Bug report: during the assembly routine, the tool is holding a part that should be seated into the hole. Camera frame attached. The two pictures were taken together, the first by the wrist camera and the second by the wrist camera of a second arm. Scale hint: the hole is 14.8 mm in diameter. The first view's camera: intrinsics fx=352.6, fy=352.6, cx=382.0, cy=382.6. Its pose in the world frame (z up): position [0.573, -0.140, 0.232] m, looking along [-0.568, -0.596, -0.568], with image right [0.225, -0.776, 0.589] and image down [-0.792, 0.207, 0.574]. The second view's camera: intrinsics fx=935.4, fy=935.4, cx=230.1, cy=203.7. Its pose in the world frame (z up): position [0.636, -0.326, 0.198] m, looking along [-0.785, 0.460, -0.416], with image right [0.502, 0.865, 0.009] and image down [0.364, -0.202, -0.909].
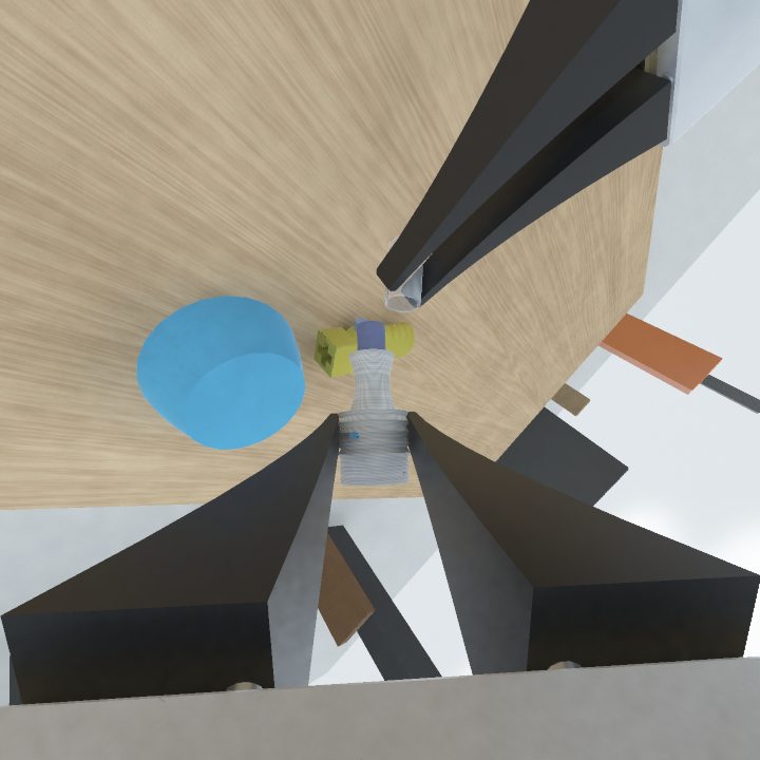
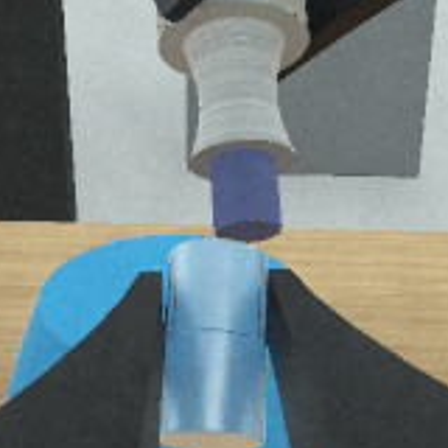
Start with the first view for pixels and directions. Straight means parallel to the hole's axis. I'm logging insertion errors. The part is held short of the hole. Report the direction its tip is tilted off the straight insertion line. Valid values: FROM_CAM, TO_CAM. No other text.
TO_CAM
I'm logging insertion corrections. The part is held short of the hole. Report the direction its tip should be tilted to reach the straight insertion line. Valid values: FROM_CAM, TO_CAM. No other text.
FROM_CAM
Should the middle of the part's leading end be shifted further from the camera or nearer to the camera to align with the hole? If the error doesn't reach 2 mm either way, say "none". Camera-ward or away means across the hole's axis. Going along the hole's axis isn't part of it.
nearer
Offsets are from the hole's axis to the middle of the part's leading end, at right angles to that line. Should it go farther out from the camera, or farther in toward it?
Farther in toward the camera, 3.8 mm.
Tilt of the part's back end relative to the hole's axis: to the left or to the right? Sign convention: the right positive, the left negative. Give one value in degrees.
7
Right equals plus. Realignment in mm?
13.8 mm
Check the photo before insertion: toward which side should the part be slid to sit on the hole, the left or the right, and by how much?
The right, 13.8 mm
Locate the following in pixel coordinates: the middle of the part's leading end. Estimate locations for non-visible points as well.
[370, 325]
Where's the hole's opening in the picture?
[402, 303]
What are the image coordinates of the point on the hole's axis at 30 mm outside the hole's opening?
[397, 364]
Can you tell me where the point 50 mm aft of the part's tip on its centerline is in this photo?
[373, 431]
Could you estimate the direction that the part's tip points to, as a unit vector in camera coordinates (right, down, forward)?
[-0.03, -0.98, 0.20]
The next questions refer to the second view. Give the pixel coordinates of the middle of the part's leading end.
[248, 232]
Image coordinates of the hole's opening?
[219, 257]
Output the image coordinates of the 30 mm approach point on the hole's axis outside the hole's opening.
[227, 110]
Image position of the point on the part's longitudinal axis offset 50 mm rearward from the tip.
[231, 11]
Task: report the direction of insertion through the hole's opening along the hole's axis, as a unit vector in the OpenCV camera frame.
[-0.05, 0.90, -0.42]
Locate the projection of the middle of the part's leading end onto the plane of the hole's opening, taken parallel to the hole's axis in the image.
[246, 285]
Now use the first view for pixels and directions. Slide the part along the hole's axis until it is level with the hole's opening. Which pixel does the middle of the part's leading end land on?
[373, 305]
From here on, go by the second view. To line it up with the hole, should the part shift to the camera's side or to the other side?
the camera's side
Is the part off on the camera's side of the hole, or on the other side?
the other side
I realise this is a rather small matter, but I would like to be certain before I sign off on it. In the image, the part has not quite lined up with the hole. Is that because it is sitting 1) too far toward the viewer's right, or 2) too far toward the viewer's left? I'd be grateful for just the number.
1
